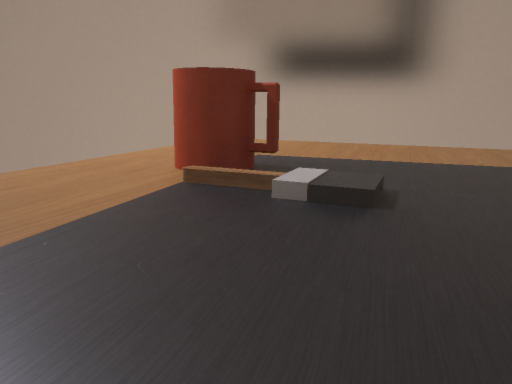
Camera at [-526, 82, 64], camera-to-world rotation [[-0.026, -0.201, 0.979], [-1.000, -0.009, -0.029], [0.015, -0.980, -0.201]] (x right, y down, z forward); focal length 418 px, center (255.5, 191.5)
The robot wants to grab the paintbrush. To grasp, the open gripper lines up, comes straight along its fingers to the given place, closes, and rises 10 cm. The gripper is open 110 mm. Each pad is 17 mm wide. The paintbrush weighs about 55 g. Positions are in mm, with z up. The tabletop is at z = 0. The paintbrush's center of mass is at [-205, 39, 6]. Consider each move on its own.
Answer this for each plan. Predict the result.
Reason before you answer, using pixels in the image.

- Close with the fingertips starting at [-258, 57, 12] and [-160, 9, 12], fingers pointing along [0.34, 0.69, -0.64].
Open fingertips: [281, 187] and [326, 167]
Their height above the table: 12 mm
Way in: clear.
The fingers overlap it by 10 mm from their tips.
Width at the pads: 68 mm
Once gripped, the pads press on it head-on.
Weight: about 55 g
Center of mass: [298, 182]
The pads can hold that.
Answer: It's held firmly, and lifts cleanly.

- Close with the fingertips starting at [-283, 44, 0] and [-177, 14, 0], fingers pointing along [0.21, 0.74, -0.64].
Open fingertips: [307, 215] and [323, 184]
Their height above the table: 0 mm
Way in: a finger hits the table at [339, 184].
Answer: A finger hits the table on the way in.

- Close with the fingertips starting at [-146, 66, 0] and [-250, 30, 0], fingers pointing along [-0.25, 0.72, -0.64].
Open fingertips: [261, 177] and [319, 203]
Their height above the table: 0 mm
Way in: a finger hits the paintbrush at [357, 185].
Answer: A finger hits the paintbrush on the way in.
